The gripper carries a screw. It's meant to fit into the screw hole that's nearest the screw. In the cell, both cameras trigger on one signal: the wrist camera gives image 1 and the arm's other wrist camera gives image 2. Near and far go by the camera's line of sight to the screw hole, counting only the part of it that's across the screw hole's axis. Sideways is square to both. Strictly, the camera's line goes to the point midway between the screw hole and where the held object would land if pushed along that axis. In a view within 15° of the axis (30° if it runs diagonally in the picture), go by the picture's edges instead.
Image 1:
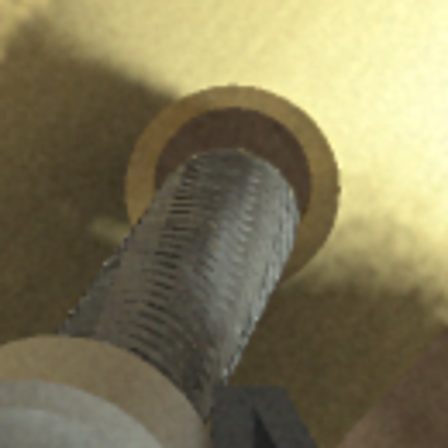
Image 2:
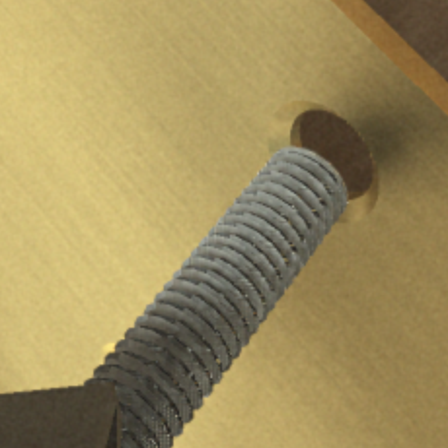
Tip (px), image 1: (230, 213)
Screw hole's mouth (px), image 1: (232, 190)
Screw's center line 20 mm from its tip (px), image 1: (151, 344)
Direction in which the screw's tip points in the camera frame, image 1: [0.21, -0.34, 0.92]
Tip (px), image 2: (310, 179)
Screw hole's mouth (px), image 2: (321, 162)
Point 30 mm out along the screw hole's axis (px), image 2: (77, 356)
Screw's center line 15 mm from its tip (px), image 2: (215, 302)
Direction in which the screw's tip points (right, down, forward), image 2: [0.56, -0.53, 0.64]
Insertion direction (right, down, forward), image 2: [0.65, -0.35, 0.68]
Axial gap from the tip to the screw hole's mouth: 3 mm
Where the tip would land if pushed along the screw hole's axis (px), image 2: (327, 165)
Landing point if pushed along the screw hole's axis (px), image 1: (229, 202)
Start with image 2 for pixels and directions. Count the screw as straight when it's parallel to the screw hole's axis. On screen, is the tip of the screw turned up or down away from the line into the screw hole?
up
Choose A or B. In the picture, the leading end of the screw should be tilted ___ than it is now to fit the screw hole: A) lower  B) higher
A
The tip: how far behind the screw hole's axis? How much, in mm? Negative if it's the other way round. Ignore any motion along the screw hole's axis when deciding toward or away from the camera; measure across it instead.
0
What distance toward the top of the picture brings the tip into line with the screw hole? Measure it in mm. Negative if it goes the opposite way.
1
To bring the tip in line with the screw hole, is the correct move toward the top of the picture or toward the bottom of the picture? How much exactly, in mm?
1 mm up
